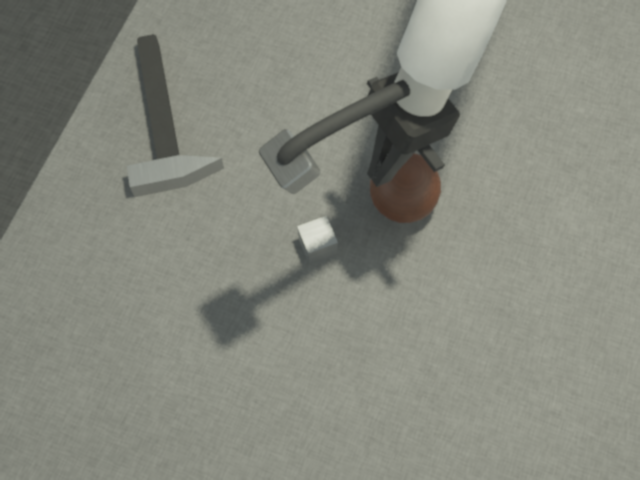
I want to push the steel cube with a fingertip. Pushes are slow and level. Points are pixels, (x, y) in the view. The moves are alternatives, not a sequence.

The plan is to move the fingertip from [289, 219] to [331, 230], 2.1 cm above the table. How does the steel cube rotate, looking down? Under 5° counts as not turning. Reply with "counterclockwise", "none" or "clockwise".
clockwise

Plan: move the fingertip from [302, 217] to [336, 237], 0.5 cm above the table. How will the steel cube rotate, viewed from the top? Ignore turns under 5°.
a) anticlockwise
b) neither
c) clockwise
c
